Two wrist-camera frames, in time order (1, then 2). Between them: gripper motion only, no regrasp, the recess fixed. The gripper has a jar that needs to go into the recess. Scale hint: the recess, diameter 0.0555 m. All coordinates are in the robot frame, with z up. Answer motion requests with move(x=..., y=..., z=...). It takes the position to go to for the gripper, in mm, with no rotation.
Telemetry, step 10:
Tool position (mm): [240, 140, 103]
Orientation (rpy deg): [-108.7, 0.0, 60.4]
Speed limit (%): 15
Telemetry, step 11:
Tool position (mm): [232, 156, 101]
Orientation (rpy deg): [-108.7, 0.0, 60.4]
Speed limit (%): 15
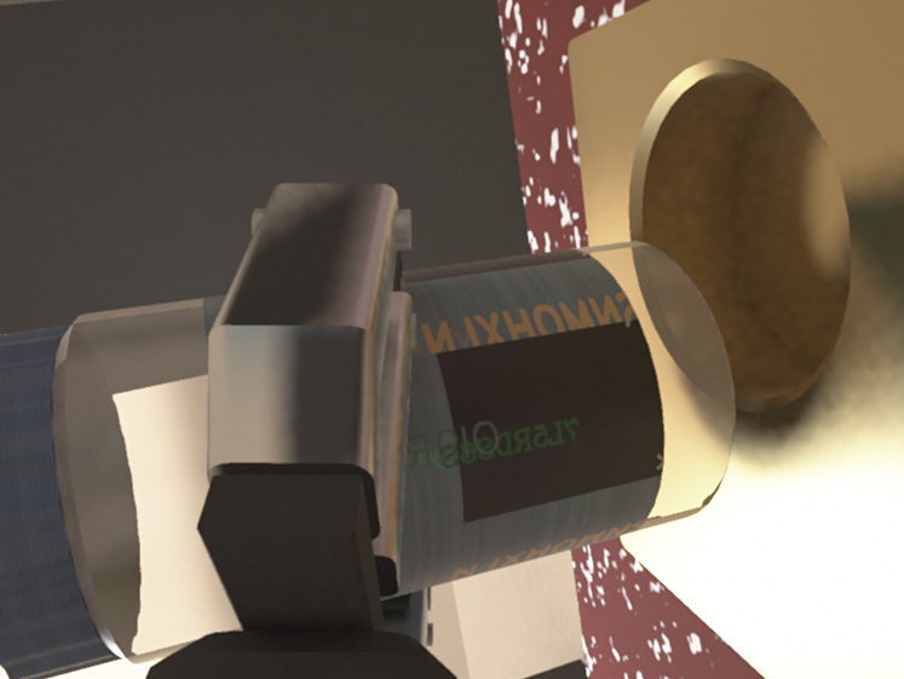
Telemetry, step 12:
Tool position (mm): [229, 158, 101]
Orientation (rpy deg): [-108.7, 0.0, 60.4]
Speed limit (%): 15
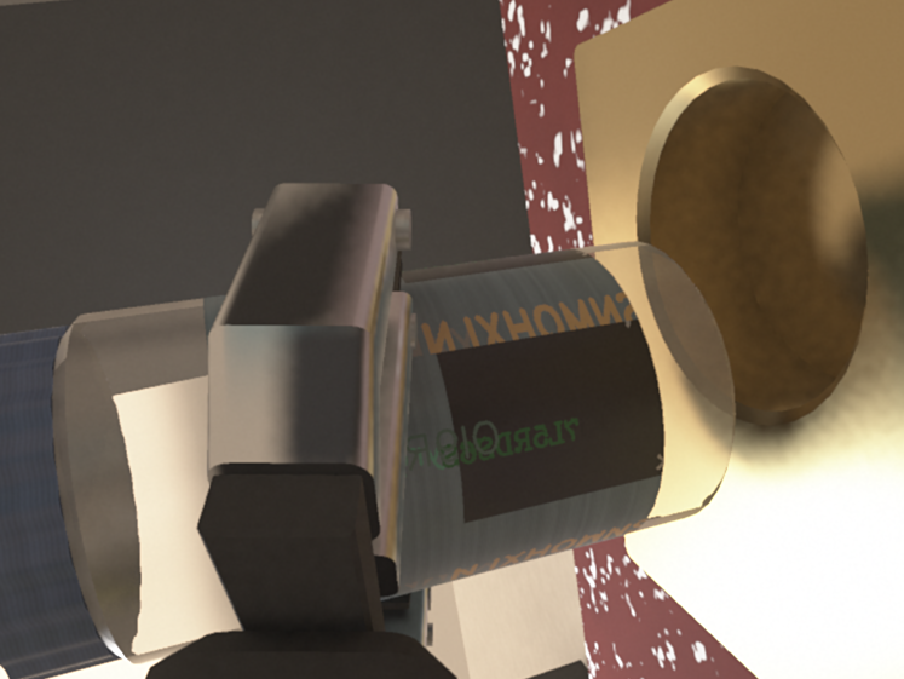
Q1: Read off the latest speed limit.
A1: 15%
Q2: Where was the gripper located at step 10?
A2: [240, 140, 103]
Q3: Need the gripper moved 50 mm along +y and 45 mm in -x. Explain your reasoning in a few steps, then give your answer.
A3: Now at [229, 158, 101]
Move by [-45, 50, 0]
x: 229 - 45 = 184
y: 158 + 50 = 208
z: 101 + 0 = 101
So: move(x=184, y=208, z=101)
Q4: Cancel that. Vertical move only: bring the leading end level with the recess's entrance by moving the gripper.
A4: move(x=229, y=158, z=92)
